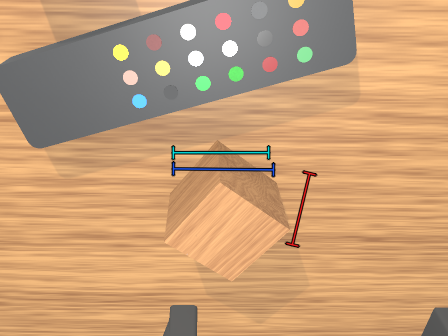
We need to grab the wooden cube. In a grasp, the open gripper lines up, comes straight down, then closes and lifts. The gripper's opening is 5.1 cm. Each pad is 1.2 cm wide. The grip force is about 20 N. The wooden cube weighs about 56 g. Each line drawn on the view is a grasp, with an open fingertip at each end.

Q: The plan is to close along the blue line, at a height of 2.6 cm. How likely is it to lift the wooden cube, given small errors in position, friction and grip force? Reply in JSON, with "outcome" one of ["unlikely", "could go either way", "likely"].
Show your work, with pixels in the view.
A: Open fingertips: (173, 168) and (273, 169)
Way in: clear.
The fingers overlap it by 1.9 cm from their tips.
They meet a corner or a slope.
That's too steep for friction to hold.
Answer: {"outcome": "unlikely"}
